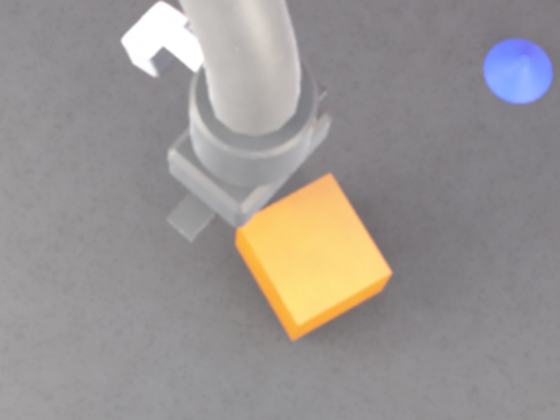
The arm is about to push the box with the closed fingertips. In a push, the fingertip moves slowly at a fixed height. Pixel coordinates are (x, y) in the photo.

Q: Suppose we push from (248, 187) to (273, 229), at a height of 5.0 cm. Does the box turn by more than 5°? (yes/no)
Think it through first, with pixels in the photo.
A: In the photo, it goes mostly down.
The center of mass is at (311, 258). Projected to the push's height, it's at (313, 250).
The push's line passes left of the center of mass.
Pushing down, left of the center of mass, turns it counterclockwise.
Answer: yes
